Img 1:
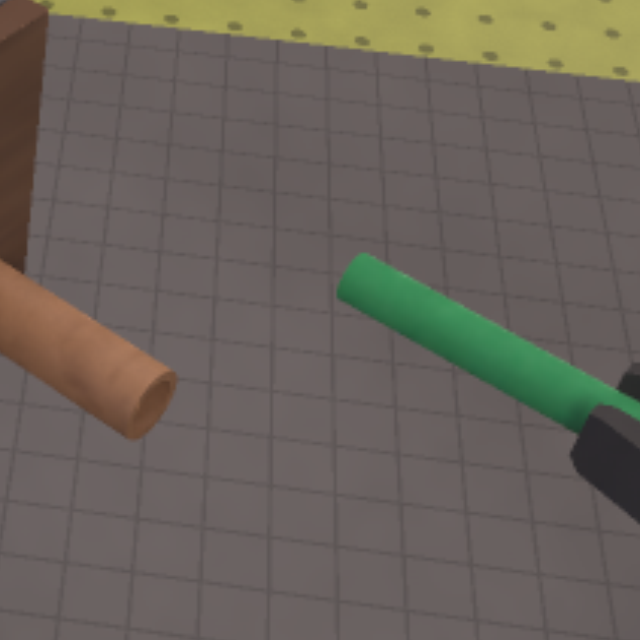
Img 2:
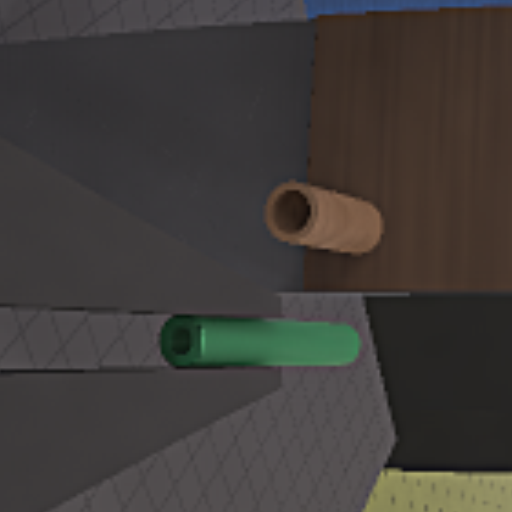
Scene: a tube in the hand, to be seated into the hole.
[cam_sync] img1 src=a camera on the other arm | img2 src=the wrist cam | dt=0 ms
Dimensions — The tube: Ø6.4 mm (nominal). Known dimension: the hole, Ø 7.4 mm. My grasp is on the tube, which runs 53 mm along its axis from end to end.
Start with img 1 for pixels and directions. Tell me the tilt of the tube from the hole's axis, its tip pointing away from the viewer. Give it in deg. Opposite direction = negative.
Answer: +1
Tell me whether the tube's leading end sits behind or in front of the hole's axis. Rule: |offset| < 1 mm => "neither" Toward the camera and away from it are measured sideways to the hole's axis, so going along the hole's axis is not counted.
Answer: Behind
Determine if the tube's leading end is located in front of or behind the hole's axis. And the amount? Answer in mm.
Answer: Behind, 4 mm
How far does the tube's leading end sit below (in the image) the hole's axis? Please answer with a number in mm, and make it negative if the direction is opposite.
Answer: -26
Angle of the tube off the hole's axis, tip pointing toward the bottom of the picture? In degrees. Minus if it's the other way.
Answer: +1
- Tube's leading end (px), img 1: (351, 276)
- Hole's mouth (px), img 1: (151, 406)
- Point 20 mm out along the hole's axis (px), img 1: (286, 494)
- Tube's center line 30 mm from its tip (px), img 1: (577, 401)
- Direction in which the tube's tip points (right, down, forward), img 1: [-0.74, -0.48, 0.47]
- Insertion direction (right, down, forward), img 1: [-0.74, -0.50, 0.45]
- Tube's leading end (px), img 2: (341, 344)
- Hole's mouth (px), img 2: (291, 211)
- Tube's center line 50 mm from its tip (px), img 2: (193, 341)
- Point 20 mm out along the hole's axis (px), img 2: (237, 199)
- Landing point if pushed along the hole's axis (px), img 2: (368, 344)
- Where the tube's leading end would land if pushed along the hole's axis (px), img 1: (273, 231)
